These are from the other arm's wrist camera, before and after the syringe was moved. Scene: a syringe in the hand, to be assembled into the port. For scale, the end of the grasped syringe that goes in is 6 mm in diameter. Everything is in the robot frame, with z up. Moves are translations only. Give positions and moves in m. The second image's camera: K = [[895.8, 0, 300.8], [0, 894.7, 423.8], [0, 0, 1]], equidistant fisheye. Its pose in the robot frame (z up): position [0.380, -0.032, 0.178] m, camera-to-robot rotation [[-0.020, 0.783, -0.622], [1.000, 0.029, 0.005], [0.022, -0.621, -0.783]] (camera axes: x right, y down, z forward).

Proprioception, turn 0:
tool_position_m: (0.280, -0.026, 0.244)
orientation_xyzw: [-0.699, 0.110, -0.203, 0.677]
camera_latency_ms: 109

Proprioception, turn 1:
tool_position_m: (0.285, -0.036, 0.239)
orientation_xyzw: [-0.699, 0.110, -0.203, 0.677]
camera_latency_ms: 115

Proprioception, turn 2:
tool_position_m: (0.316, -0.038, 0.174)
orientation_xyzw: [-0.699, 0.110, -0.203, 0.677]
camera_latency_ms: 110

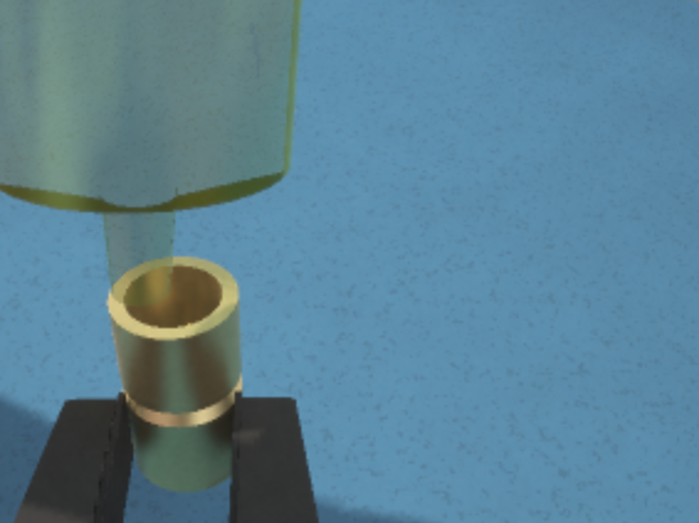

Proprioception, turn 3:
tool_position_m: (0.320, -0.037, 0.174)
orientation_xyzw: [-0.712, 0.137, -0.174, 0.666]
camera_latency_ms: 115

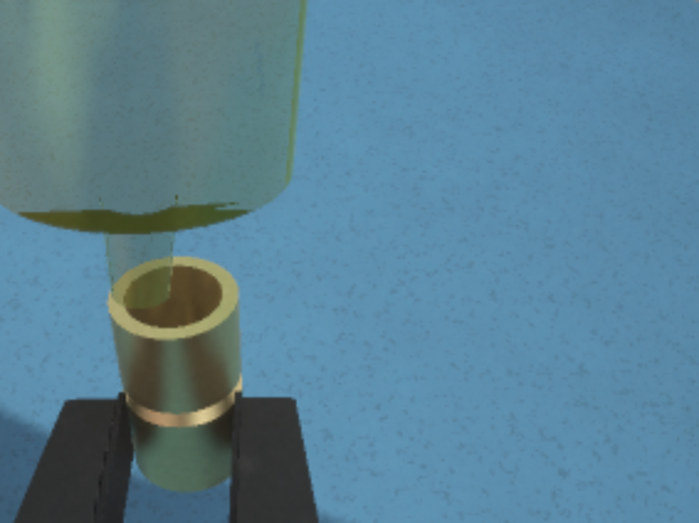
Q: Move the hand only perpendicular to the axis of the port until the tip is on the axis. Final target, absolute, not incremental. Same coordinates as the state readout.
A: (0.311, -0.036, 0.173)
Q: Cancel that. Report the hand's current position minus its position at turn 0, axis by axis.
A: (0.040, -0.011, -0.070)
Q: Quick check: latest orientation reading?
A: [-0.712, 0.137, -0.174, 0.666]
